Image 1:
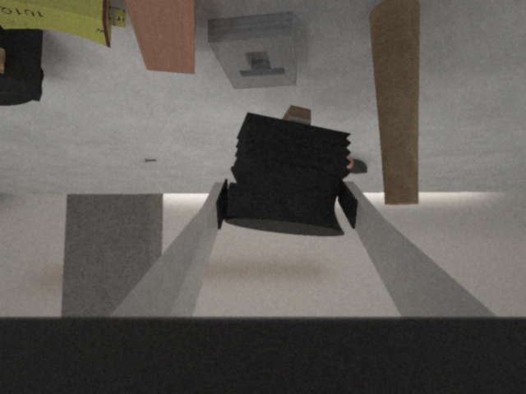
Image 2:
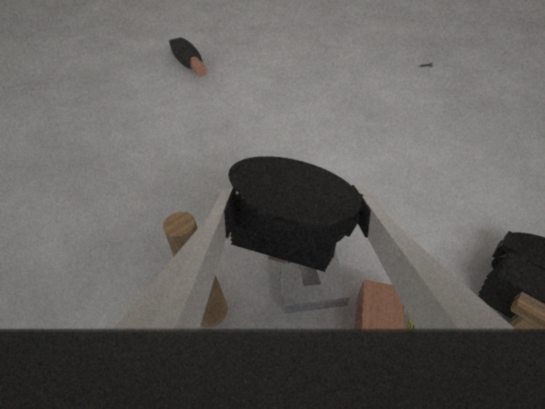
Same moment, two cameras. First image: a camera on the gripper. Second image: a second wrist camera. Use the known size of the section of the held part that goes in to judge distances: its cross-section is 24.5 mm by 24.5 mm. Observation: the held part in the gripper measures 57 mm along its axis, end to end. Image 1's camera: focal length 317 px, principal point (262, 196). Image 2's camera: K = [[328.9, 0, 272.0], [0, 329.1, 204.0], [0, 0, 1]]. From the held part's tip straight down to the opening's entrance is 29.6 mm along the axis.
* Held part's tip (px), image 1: (292, 118)
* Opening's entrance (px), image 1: (259, 65)
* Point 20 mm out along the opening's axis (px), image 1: (260, 101)
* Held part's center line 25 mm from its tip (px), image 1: (289, 163)
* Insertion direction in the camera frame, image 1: [0.00, -1.00, 0.08]
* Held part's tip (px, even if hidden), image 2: (282, 242)
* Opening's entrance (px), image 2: (308, 267)
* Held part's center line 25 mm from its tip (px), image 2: (286, 222)
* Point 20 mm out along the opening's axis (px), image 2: (310, 249)
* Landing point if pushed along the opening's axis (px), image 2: (282, 269)
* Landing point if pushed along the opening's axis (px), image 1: (291, 63)

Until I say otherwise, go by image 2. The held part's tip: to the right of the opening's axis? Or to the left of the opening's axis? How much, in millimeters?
16.5 mm left

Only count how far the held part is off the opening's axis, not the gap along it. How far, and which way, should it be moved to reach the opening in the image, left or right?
16.5 mm right

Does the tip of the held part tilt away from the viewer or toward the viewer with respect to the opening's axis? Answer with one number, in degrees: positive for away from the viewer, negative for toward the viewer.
11

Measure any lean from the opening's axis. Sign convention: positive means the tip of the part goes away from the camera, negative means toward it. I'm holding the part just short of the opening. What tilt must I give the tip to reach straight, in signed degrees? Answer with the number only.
-11

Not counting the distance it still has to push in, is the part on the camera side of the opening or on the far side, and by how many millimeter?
On the camera side, 3.0 mm.

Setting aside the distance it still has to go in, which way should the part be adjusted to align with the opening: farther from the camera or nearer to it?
Farther

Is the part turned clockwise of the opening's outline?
Yes.

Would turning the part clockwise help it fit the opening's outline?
No.

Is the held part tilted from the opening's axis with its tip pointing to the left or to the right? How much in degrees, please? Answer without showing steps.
5° left

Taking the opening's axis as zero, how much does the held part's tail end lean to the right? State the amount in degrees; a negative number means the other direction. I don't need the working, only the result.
5
